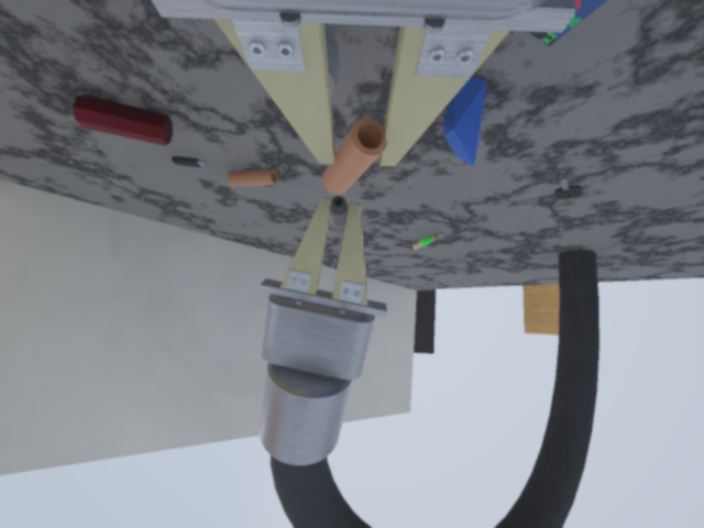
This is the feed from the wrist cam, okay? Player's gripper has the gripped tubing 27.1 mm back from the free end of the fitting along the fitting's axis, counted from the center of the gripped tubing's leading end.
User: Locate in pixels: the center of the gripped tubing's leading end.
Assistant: (336, 180)

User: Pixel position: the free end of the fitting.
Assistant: (338, 201)

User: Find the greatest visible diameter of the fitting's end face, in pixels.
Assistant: 12

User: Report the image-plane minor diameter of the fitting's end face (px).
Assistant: 12

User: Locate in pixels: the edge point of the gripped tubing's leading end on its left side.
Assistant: (322, 181)

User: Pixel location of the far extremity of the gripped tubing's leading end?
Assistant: (334, 167)

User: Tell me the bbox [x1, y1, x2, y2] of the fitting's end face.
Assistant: [332, 195, 344, 207]

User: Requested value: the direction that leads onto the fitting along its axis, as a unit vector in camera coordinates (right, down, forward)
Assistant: [-0.01, 0.11, 0.99]

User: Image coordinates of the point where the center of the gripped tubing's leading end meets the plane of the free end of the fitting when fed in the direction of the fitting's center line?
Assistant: (338, 195)

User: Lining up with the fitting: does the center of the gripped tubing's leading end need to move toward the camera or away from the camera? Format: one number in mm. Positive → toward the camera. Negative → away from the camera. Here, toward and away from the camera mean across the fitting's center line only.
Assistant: 4

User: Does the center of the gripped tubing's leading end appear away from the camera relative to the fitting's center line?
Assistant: Yes

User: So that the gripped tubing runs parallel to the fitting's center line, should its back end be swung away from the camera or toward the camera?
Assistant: Away

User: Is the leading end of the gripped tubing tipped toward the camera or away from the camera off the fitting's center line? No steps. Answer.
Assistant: Away

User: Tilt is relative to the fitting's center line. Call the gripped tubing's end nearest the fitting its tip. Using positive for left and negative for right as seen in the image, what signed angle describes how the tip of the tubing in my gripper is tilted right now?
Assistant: 17.8°
